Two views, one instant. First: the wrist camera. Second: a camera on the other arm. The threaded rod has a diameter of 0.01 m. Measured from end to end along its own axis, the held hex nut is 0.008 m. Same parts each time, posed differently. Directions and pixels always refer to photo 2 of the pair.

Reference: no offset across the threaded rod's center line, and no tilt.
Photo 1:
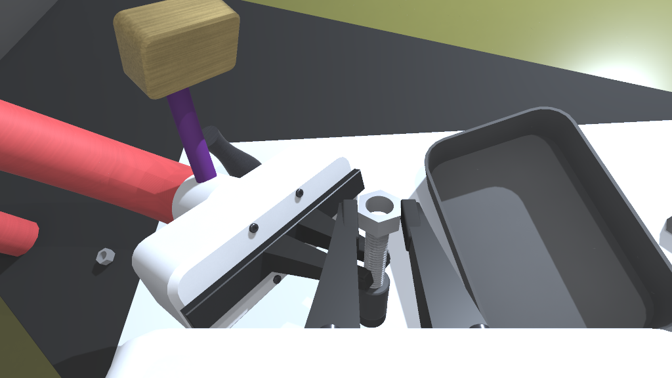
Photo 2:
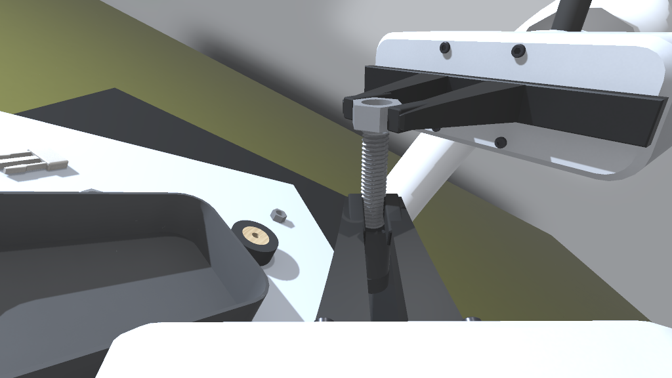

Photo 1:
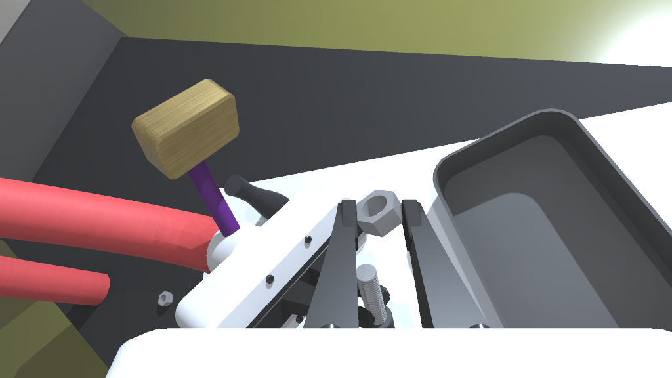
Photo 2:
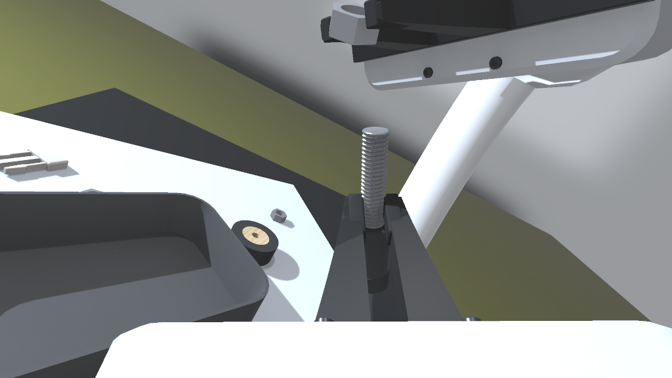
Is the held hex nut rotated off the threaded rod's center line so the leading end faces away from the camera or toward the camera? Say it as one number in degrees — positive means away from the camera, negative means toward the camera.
15
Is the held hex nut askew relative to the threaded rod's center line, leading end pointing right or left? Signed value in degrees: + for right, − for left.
-11
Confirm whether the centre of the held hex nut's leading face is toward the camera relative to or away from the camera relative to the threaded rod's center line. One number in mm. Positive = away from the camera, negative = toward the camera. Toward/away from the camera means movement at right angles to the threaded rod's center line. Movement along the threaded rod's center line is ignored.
8.4
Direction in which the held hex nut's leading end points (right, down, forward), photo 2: [-0.16, 0.75, 0.64]
